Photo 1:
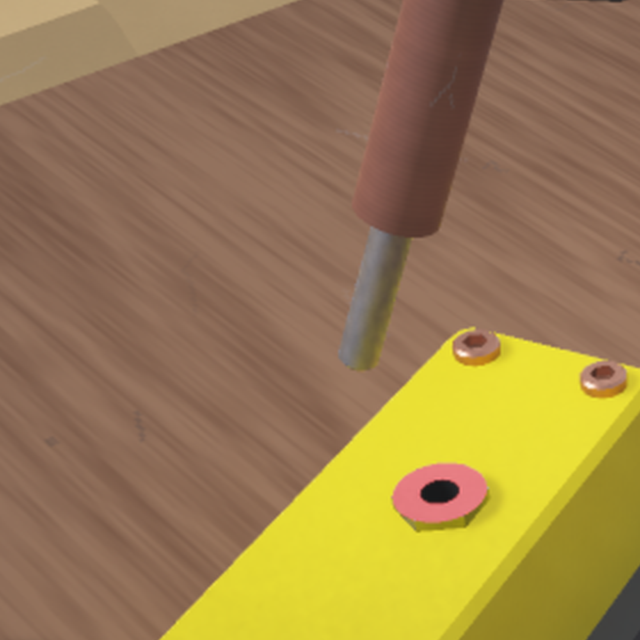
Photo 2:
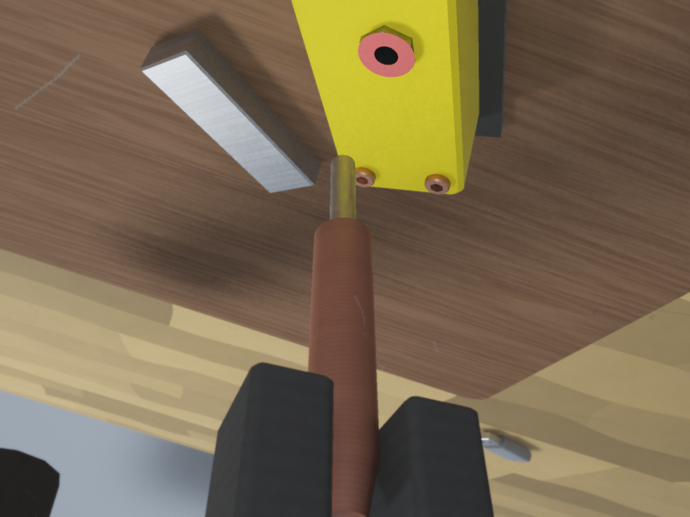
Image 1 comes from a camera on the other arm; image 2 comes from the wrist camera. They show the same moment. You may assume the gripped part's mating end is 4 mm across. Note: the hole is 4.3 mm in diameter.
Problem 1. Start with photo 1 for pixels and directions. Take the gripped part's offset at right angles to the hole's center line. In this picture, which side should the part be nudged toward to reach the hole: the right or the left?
It should be nudged toward the right.
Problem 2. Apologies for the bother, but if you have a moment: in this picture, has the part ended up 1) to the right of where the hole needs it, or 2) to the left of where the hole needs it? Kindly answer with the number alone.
2
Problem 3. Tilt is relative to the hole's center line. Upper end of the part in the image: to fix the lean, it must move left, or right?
left
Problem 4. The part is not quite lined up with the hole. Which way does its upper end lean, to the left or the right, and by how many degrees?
To the right, 21°
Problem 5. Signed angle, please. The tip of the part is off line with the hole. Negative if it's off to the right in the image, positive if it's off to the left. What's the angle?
21°
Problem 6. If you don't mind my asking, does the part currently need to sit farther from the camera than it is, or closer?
farther
